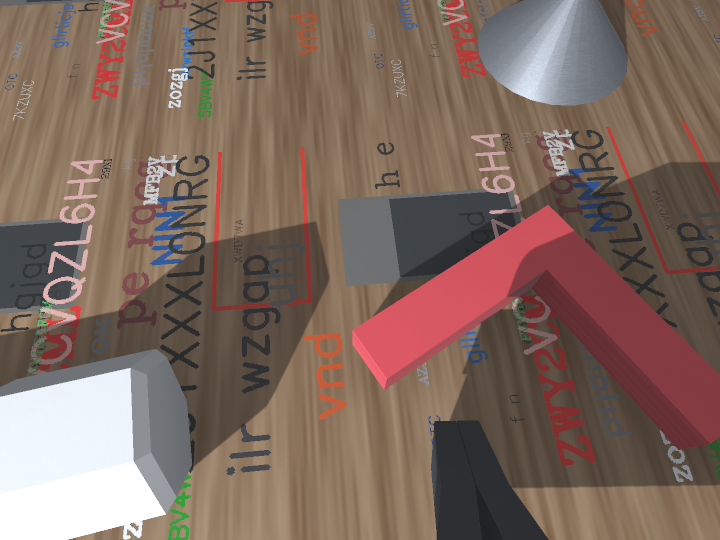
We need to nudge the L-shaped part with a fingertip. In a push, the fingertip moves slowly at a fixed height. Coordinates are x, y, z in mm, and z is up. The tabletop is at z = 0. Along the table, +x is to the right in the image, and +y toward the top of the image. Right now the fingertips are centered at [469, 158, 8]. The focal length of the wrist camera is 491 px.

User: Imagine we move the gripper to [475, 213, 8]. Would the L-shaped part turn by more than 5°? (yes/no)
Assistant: yes

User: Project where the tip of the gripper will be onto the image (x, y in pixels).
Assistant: [457, 281]

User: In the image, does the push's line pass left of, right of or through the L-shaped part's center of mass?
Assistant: Left of it

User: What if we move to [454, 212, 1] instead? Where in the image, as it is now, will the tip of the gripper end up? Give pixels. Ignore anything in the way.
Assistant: [397, 290]
